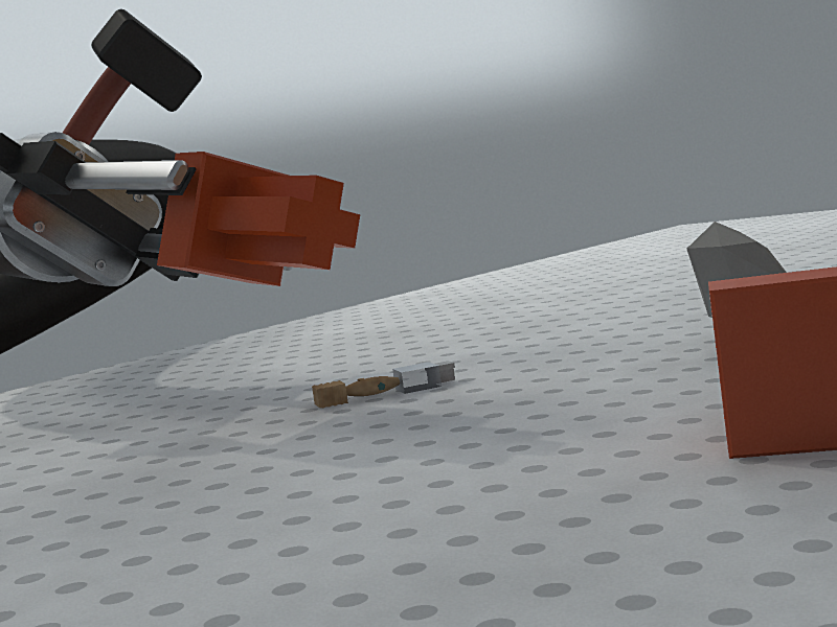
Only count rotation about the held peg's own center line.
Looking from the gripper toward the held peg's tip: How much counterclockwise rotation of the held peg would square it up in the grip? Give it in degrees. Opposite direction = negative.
+20

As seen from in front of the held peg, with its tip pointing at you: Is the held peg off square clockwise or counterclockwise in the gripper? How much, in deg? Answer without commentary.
20 degrees counterclockwise

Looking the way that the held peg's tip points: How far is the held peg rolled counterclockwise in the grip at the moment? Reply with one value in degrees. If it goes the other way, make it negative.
-20

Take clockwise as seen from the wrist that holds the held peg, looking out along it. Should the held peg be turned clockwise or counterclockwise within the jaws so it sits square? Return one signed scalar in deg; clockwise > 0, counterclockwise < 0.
-20

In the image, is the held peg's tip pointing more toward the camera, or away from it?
Toward
